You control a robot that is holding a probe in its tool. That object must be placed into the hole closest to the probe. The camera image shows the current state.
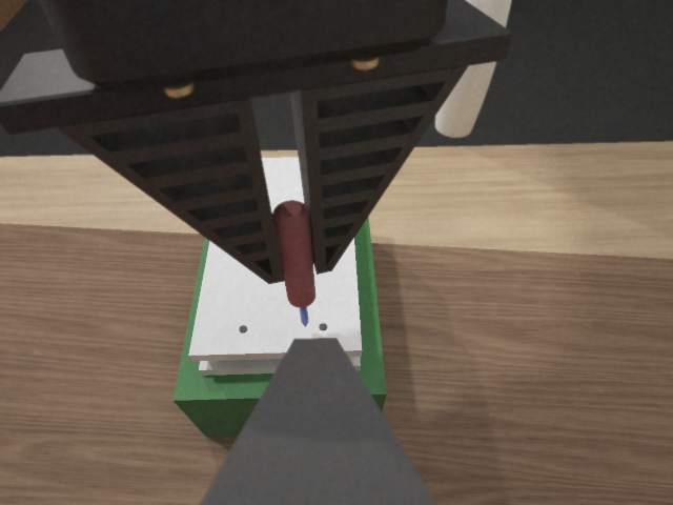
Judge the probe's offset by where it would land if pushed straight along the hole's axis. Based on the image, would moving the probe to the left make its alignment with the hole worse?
Yes

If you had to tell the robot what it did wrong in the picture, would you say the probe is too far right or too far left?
I'd say it's too far left.

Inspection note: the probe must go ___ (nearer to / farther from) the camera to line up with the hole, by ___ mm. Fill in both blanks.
Farther from, 1.8 mm

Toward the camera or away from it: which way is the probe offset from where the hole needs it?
Toward
